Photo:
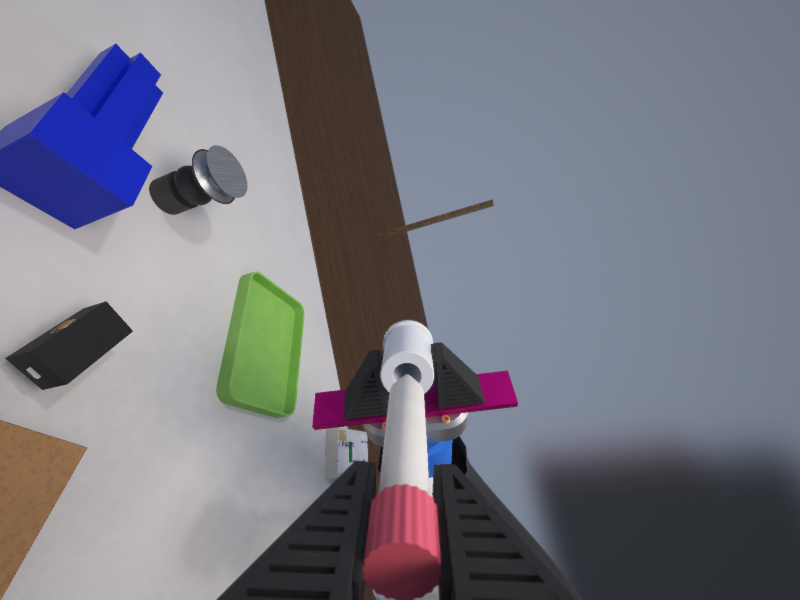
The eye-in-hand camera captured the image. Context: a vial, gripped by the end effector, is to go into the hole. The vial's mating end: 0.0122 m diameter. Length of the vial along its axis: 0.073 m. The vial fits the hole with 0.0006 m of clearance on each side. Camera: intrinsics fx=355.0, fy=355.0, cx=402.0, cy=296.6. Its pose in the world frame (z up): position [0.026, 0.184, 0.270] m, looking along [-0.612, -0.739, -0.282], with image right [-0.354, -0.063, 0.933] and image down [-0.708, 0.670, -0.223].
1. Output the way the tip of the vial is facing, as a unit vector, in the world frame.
[-0.39, -0.90, -0.18]
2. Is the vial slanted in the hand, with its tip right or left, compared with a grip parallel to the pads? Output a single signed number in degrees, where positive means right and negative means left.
0
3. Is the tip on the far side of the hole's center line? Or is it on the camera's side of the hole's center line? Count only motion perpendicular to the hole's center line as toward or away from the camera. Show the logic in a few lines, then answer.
Tip at [407, 378], hole at [407, 375]
Gap along the axis ≈ 24.1 mm
Pushed straight in, it lands at [407, 350]
Its miss has a component of 25.0 px towards the camera
Scale that way ≈ 1.99 px/mm
Offset = 25.0 / 1.99 = 12.6 mm
Final answer: camera's side
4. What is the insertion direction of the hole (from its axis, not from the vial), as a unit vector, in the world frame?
[-0.39, -0.90, -0.18]
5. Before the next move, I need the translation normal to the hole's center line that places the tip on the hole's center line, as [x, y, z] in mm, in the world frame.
[-10.7, 5.4, -3.9]
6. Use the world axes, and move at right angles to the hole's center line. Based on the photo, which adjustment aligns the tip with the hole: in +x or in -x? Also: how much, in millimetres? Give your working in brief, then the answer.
Move right ≈ 0.0 mm, along [-0.36, -0.03, 0.93]
Move away from the camera ≈ 12.6 mm, along [-0.85, 0.43, -0.31]
x: 0.0 × -0.36 + 12.6 × -0.85 = -10.7 mm
Final answer: -x, 10.7 mm
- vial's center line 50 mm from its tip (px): [404, 479]
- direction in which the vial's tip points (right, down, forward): [0.03, -0.29, 0.96]
